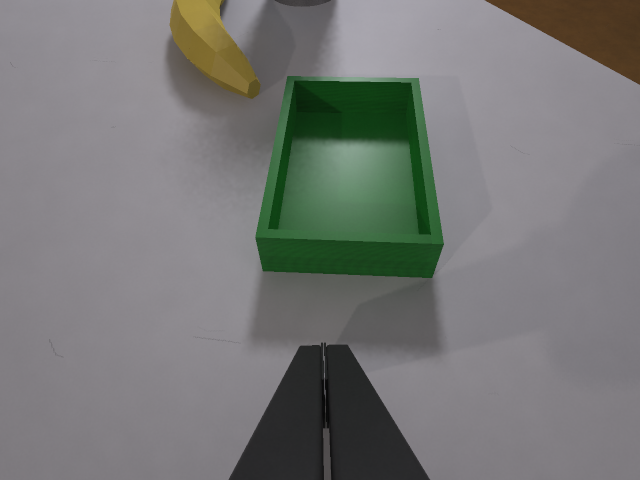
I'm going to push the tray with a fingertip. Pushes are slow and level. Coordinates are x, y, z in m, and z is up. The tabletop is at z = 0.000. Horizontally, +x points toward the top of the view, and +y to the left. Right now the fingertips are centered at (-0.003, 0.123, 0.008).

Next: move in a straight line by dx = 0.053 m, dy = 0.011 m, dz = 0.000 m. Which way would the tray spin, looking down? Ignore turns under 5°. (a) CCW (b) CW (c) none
b
